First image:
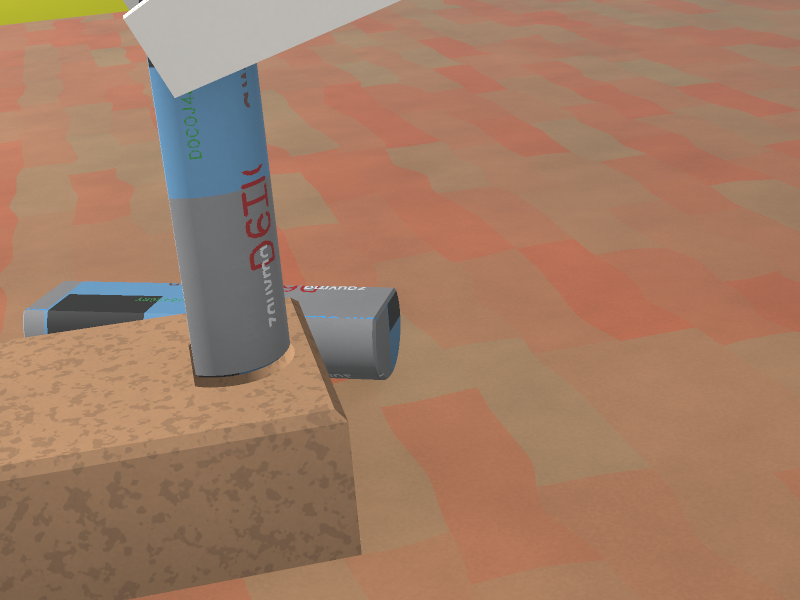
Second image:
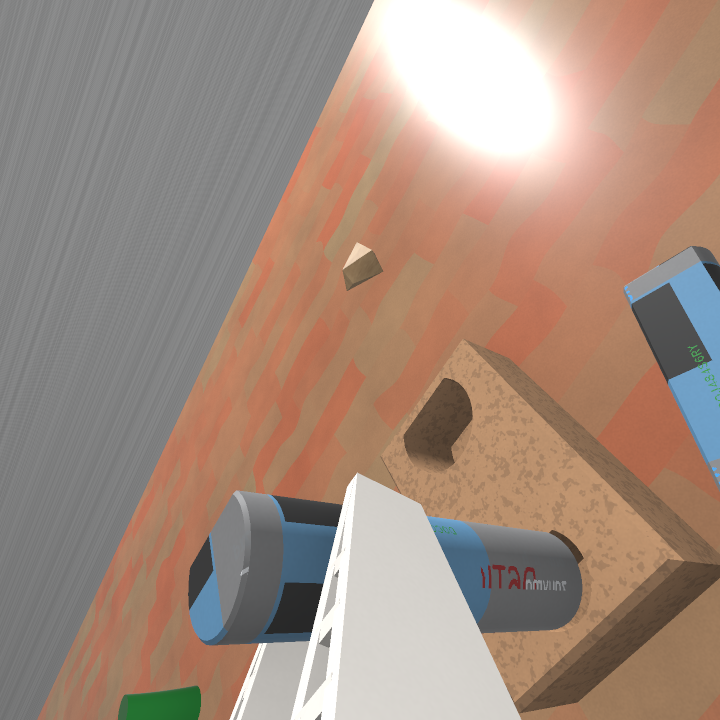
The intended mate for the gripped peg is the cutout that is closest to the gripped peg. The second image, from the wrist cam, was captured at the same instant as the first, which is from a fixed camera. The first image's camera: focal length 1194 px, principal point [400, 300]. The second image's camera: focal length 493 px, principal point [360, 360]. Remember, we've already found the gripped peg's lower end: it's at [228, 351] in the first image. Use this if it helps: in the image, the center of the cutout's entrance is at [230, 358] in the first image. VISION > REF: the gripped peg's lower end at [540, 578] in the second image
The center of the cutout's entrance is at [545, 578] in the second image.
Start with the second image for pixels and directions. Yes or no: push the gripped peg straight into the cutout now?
Yes. It's lined up and straight, so guide it straight in.
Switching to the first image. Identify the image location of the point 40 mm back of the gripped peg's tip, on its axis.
[200, 154]
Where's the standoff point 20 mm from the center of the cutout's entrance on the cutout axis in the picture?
[216, 263]
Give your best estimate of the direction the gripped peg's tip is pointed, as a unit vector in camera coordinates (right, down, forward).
[0.07, 0.93, 0.37]
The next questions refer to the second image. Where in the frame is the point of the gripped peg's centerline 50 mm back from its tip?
[401, 571]
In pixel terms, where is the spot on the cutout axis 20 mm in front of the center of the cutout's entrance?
[498, 575]
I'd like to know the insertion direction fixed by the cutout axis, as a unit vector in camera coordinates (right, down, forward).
[0.80, 0.27, 0.54]
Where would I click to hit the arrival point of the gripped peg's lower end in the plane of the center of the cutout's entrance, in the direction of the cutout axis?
[544, 578]
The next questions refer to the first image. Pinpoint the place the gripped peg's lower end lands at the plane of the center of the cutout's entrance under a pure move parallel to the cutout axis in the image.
[229, 359]
